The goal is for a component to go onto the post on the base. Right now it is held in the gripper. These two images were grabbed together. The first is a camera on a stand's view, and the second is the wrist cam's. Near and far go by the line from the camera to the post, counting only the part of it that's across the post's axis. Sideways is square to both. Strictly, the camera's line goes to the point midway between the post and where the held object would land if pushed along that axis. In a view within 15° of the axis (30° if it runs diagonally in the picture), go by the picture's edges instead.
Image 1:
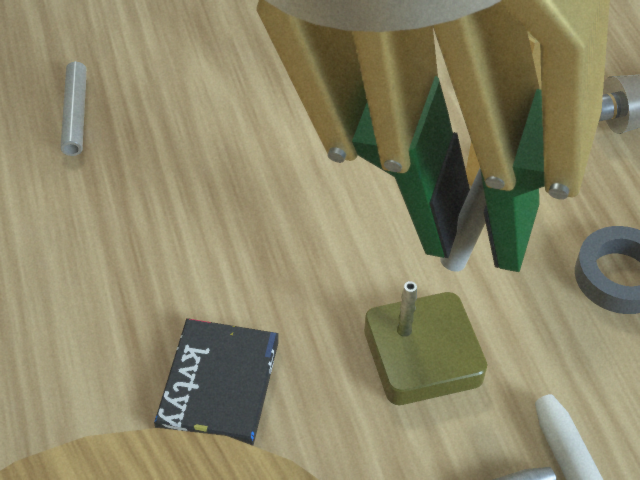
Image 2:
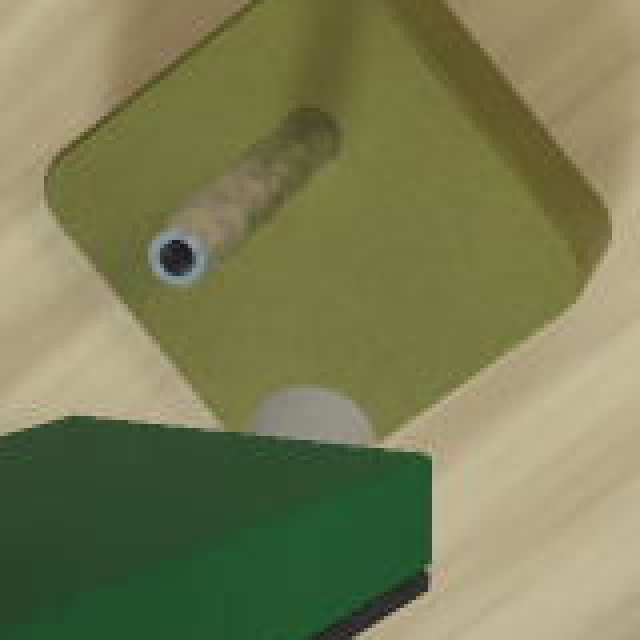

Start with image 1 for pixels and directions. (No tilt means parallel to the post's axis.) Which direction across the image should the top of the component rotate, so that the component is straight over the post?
Left

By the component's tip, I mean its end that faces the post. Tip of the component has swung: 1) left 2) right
1

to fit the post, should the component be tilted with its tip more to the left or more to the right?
right

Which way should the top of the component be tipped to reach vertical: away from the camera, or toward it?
toward

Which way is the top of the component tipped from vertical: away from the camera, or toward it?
away

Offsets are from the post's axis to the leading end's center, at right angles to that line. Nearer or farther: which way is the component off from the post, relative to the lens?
Farther

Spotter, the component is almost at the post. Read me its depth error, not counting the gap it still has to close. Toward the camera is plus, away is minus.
-7.9 mm

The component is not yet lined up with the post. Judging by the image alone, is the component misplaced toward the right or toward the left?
Toward the right

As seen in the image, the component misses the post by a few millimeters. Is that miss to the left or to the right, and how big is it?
To the right, 11.0 mm
